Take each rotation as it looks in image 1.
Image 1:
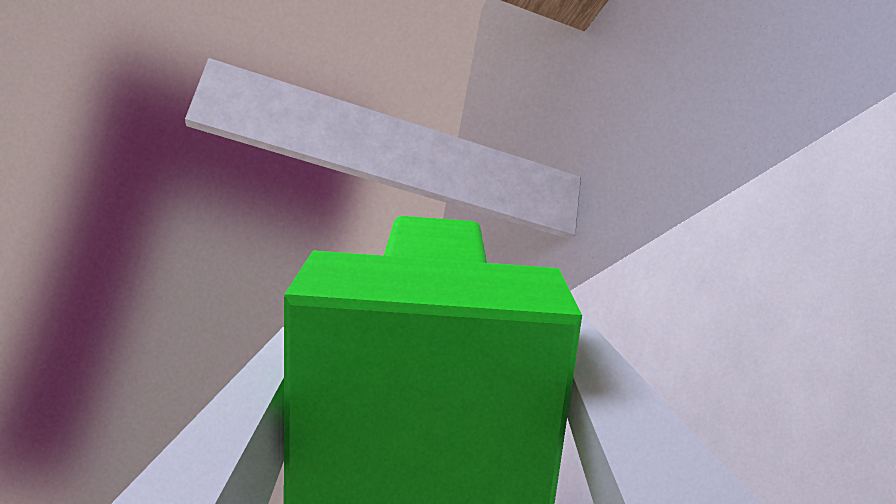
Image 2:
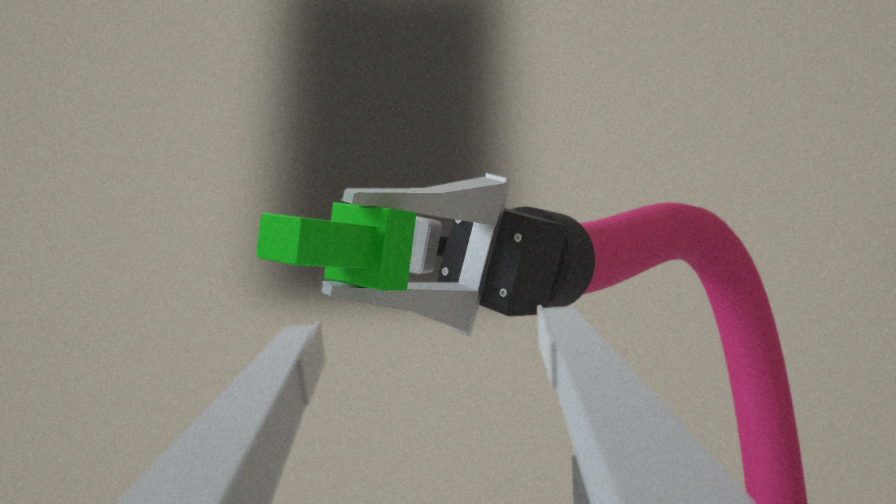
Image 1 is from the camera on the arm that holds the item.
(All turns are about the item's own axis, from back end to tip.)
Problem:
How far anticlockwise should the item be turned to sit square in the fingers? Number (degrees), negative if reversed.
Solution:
9

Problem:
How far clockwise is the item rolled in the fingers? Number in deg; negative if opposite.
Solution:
9
